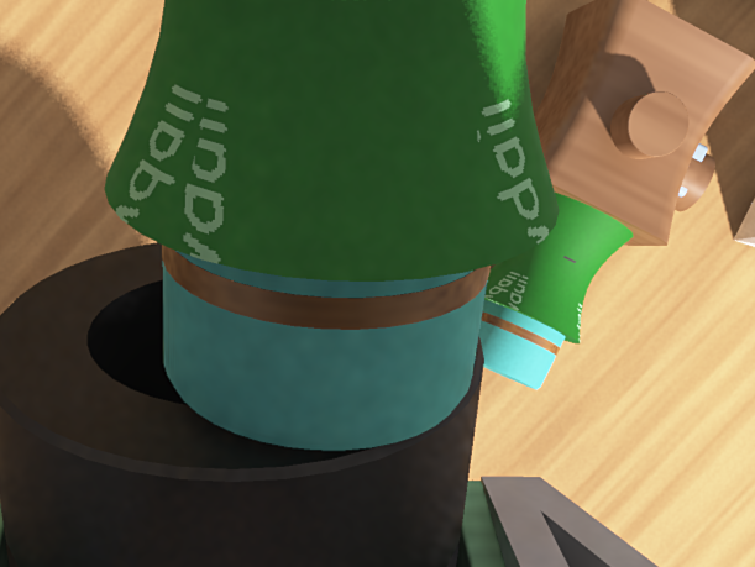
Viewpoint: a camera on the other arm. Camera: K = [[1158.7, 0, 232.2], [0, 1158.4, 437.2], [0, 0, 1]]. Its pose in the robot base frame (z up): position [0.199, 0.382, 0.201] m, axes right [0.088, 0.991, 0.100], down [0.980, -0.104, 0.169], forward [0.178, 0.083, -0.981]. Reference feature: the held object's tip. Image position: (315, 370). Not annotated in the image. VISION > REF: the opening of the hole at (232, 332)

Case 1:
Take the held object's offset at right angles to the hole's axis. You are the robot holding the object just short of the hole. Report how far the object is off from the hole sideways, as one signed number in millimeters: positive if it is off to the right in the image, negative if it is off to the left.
+4.4 mm
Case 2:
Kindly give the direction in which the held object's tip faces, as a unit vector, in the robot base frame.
[0.92, -0.07, -0.39]
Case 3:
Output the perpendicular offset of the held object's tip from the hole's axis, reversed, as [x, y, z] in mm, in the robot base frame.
[-2.2, -3.6, -4.8]
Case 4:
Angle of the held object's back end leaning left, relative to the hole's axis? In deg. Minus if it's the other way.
-2
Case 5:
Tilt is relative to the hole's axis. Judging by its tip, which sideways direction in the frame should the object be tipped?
Right
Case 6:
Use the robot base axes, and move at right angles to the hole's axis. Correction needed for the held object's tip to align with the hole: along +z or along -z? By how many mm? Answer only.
-z, 4.8 mm
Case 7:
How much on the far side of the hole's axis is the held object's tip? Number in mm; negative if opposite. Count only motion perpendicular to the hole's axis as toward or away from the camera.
-4.6
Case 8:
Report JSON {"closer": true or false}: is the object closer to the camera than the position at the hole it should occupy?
{"closer": true}
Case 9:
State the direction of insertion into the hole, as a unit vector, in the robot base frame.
[0.92, -0.04, -0.39]
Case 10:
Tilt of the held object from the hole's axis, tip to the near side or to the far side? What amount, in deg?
0°
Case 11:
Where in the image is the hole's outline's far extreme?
(237, 271)
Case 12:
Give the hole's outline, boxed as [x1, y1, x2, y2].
[87, 271, 378, 407]
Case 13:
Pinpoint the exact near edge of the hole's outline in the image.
(226, 408)
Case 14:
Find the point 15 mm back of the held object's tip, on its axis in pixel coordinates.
(338, 71)
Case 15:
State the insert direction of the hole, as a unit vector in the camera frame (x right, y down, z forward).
[0.00, 0.84, 0.54]
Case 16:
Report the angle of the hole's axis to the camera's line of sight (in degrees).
62°
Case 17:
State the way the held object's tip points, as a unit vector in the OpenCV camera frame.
[-0.03, 0.84, 0.54]
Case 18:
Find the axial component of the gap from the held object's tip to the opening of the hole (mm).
0.3 mm
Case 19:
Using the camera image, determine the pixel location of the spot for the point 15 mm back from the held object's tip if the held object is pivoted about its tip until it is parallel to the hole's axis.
(329, 71)
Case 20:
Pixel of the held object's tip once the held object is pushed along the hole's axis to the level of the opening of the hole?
(315, 376)
